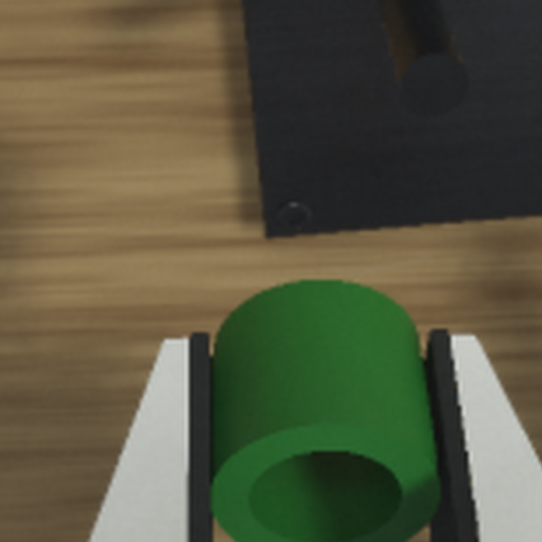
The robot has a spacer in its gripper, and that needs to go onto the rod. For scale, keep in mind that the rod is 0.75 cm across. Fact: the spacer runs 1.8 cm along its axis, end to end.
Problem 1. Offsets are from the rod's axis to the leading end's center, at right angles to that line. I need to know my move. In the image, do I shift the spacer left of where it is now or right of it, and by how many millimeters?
Right of it, 17.0 mm
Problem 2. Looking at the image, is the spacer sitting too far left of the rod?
Yes
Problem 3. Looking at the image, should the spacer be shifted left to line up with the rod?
No
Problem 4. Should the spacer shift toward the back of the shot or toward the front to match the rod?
Toward the front
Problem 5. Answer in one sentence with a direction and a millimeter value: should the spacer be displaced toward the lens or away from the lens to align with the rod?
It should be displaced 12.0 mm toward the lens.
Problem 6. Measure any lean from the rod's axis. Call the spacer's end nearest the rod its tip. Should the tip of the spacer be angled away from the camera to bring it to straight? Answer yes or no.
yes
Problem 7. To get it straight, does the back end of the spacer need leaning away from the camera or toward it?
Toward the camera
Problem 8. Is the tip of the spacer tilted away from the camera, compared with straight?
No
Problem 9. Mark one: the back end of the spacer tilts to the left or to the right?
left
